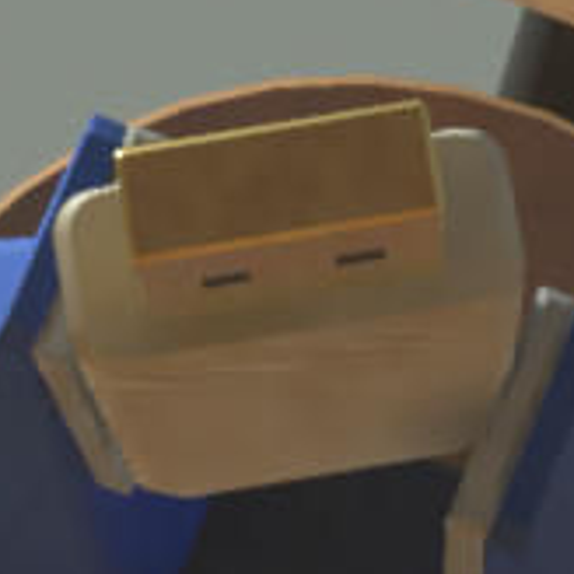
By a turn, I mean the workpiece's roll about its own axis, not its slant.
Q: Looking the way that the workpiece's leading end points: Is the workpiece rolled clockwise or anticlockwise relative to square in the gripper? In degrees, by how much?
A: 32 degrees clockwise
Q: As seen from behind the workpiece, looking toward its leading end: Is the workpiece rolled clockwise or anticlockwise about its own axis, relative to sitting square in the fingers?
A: clockwise
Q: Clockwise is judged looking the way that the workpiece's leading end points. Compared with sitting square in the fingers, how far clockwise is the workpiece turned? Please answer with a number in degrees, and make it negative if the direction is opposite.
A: 32
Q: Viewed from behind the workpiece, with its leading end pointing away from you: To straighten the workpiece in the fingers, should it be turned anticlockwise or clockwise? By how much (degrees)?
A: 32 degrees anticlockwise
